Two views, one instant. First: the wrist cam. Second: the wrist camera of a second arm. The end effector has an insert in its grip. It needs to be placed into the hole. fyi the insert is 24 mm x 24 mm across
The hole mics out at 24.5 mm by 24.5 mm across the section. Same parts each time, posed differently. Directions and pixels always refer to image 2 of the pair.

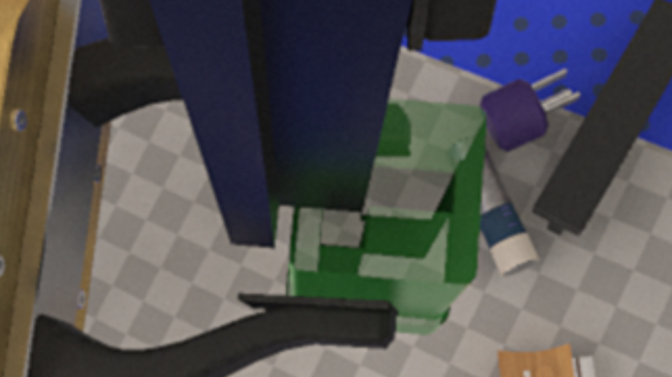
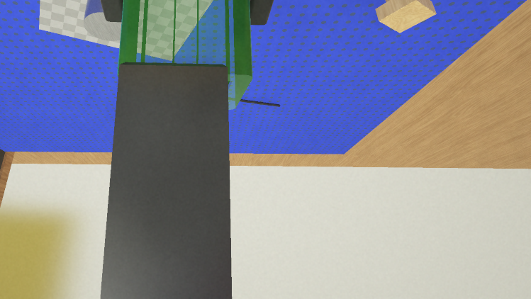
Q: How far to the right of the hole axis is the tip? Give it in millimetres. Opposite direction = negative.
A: -2.8
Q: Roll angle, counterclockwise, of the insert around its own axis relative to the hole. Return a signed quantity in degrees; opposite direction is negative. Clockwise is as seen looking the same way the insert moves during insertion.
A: 0
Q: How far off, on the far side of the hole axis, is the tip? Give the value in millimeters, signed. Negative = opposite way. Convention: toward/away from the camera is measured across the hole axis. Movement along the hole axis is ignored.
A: -16.5
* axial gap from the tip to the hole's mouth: 1.3 mm

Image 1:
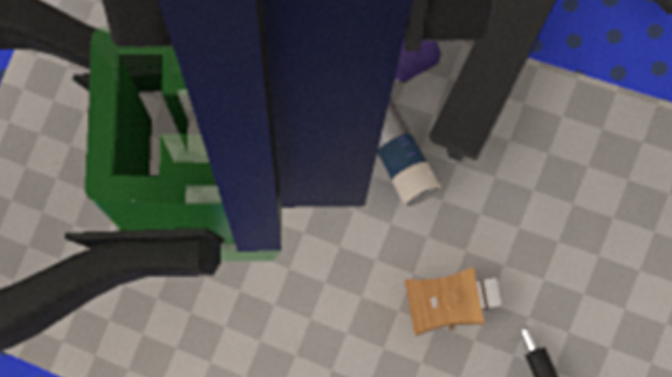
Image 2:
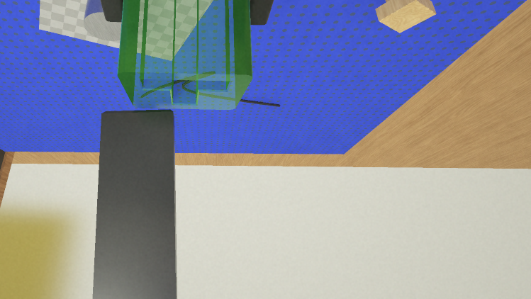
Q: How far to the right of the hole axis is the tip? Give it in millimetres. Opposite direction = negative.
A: -13.7
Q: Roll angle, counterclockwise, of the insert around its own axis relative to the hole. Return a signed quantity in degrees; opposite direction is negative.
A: +2
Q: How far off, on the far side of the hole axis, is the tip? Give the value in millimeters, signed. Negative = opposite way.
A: +25.1
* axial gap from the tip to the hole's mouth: 2.0 mm

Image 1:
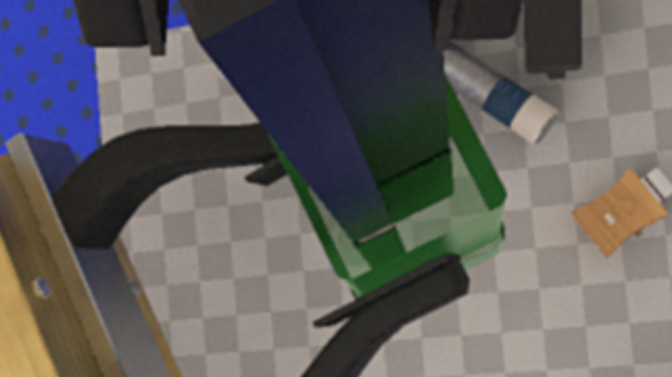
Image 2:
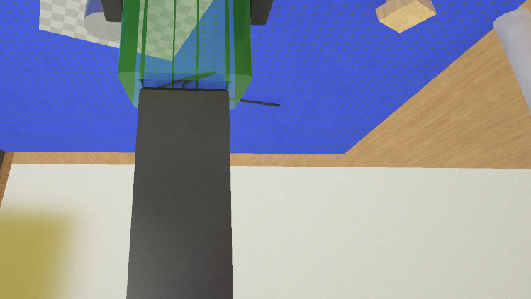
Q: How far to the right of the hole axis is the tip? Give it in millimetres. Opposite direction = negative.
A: -0.2
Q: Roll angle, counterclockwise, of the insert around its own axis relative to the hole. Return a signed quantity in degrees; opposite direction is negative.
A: 0
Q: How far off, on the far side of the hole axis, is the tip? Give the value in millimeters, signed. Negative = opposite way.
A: 0.0
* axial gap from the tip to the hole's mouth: 1.7 mm

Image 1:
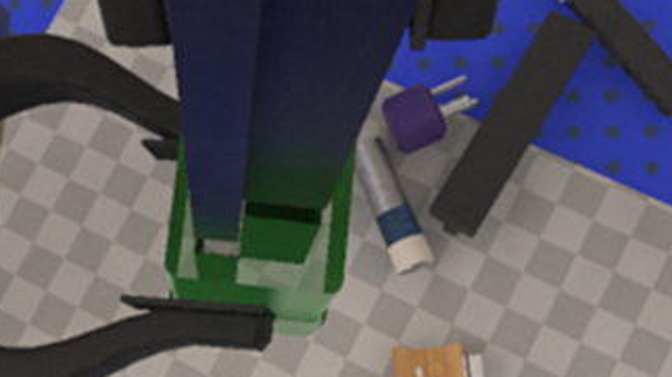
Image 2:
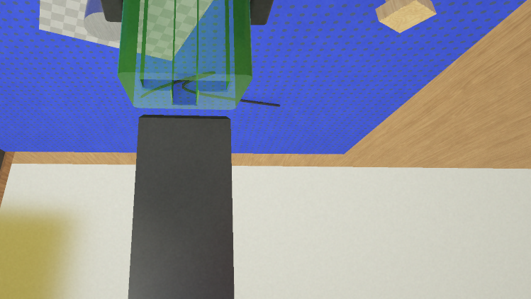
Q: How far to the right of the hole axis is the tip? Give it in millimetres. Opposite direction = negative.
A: +0.2
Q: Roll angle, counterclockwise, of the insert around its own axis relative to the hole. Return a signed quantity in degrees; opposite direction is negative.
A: 0
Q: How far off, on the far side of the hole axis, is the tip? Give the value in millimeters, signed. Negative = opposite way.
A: 0.0
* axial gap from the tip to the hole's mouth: 9.3 mm

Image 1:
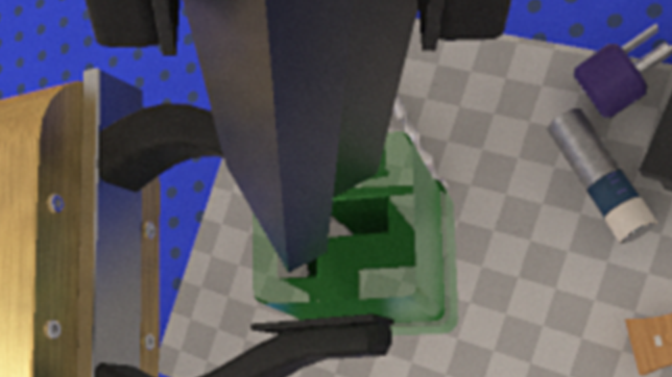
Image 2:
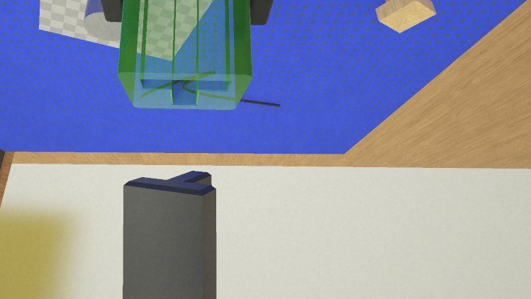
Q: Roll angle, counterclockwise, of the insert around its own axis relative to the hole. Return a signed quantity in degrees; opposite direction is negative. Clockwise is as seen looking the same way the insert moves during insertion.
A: +29
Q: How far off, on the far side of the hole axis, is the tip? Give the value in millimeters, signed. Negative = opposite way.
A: +2.2
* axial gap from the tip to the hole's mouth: 24.6 mm

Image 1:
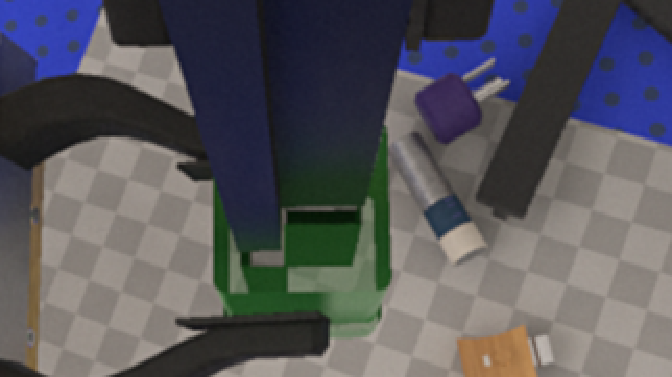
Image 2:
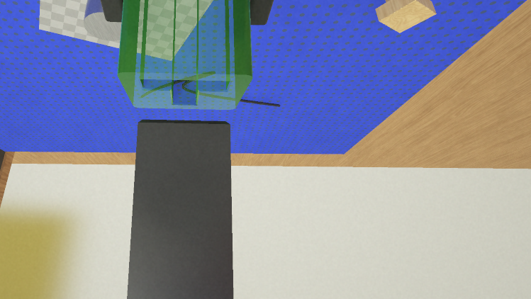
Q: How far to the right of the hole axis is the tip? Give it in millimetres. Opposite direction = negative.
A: 0.0
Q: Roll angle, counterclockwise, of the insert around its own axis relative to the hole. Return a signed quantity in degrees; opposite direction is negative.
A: 0
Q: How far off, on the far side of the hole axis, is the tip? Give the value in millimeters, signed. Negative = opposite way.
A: 0.0
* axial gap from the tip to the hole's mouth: 10.6 mm
